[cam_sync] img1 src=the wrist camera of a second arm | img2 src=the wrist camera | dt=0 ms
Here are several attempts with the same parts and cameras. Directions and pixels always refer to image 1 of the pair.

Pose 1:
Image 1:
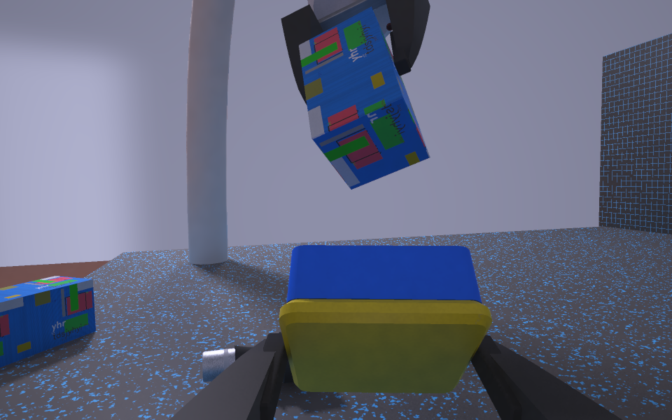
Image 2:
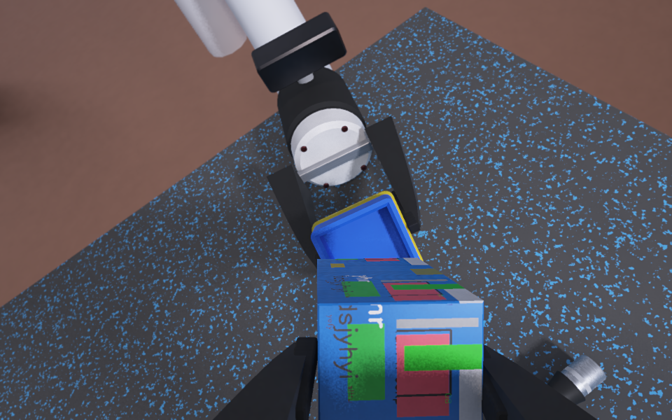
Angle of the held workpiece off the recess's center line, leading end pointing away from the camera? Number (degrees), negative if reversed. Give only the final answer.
5.3

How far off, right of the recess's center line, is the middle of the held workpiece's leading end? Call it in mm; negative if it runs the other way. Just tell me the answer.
2.3
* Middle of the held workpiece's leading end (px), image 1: (374, 149)
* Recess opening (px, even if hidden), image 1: (376, 292)
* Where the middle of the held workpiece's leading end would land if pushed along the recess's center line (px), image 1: (383, 293)
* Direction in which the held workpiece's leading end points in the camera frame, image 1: [0.13, 0.79, -0.59]
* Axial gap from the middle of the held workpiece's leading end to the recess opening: 73.2 mm

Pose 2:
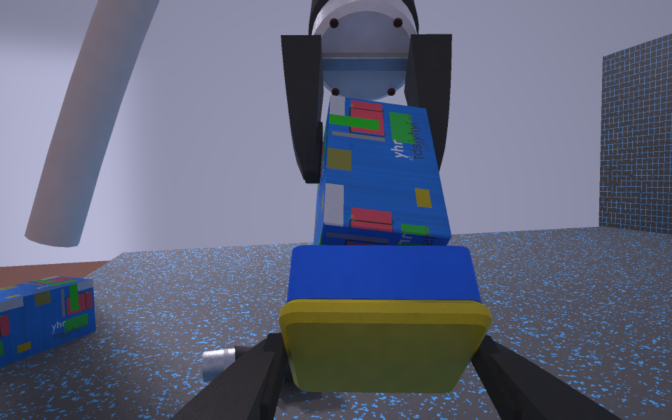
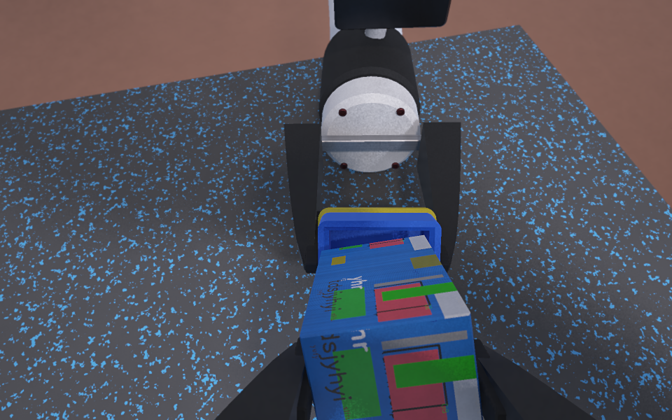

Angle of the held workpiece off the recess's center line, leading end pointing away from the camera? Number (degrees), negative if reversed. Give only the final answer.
-0.5

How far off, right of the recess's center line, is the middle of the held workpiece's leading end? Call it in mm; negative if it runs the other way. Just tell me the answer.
-0.1
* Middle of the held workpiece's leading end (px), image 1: (374, 267)
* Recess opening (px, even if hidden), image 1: (376, 292)
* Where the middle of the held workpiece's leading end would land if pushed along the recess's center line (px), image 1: (376, 293)
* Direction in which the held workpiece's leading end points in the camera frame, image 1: [-0.02, 0.75, -0.67]
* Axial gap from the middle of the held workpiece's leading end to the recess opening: 10.4 mm

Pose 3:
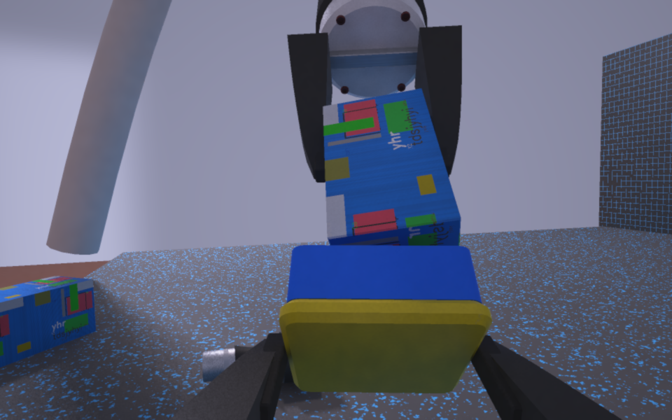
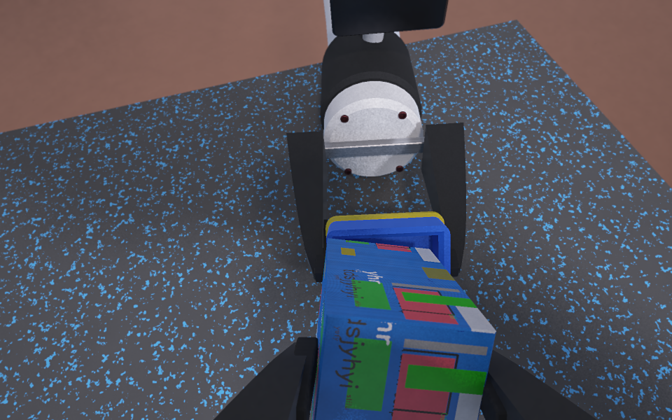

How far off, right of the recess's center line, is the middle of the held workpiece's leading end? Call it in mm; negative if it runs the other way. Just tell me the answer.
8.1
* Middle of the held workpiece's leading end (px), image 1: (398, 265)
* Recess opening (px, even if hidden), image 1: (376, 292)
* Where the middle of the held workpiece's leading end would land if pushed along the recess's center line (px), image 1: (400, 289)
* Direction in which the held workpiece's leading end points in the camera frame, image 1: [0.04, 0.75, -0.66]
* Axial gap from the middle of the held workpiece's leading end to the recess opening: 9.4 mm

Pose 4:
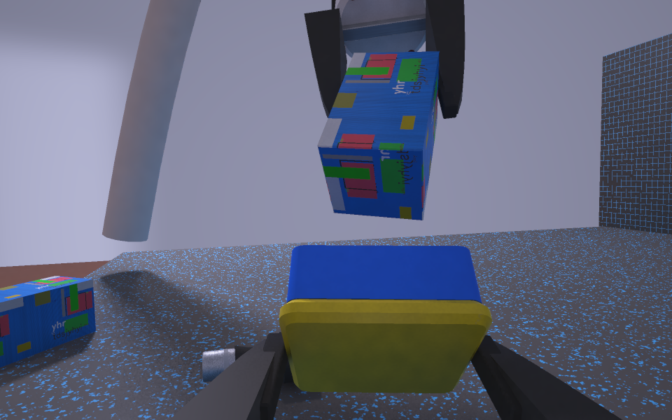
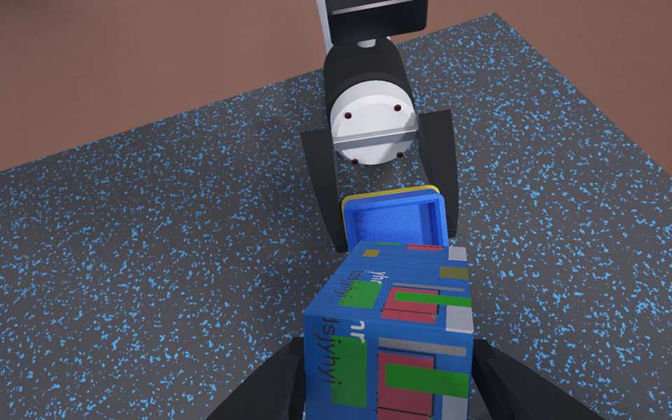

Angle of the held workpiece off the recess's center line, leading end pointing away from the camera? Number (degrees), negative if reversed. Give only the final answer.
0.7

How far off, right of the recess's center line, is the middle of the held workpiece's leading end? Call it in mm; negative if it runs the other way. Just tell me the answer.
0.9
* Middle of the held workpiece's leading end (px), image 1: (372, 185)
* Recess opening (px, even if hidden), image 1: (376, 292)
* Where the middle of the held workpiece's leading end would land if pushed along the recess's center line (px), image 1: (379, 297)
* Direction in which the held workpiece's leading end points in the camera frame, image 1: [-0.23, 0.75, -0.61]
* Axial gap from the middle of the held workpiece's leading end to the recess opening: 52.9 mm
